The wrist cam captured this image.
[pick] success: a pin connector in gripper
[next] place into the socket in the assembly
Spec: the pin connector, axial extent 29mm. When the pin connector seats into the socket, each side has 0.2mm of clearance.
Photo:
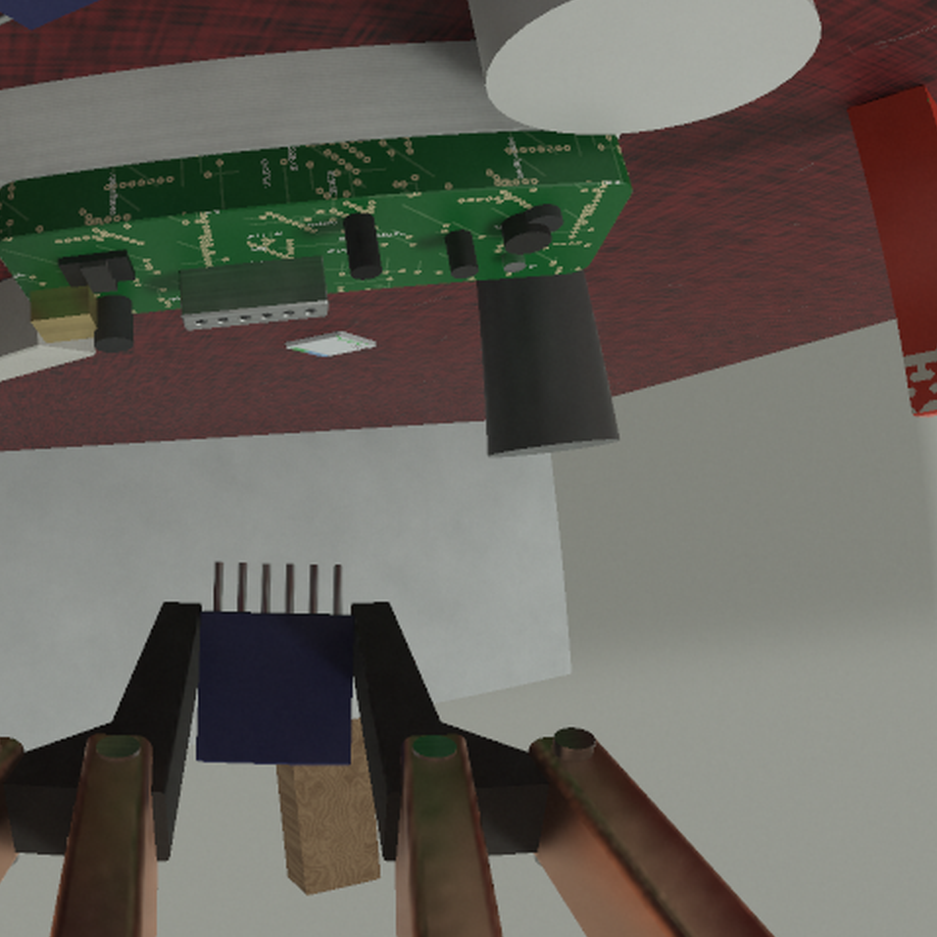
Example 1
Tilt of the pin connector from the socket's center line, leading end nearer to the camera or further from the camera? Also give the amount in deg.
0°

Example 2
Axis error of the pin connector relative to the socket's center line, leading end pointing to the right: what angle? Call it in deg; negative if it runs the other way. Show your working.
Leading end at [278, 564]
20 mm back along its center line: [275, 699]
If it were straight, that would be at [291, 699]
The difference has a component of 16.4 px to the left
At about 6.92 px/mm, that's 16.4 / 6.92 = 2.4 mm
Its tail end leans asin(2.4 / 20) = 7° that way, so its leading end points to the right
Answer: 7

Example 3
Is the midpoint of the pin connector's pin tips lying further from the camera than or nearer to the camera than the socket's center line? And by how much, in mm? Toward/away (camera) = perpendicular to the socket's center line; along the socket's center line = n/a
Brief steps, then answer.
Leading end at [278, 564], socket at [255, 317]
Gap along the axis ≈ 39.6 mm
Pushed straight in, it lands at [255, 317]
Its miss has a component of 0.1 px nearer to the camera
Scale that way ≈ 2.51 px/mm
Offset = 0.1 / 2.51 = 0.0 mm
Answer: 0.0 mm

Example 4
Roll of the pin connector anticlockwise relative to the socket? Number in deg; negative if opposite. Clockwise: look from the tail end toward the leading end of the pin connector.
-2
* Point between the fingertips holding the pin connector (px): [276, 630]
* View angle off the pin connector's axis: 82°
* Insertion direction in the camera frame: [-0.09, -0.95, 0.28]
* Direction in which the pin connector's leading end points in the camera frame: [0.03, -0.96, 0.28]
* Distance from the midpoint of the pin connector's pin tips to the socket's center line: 0.0 mm
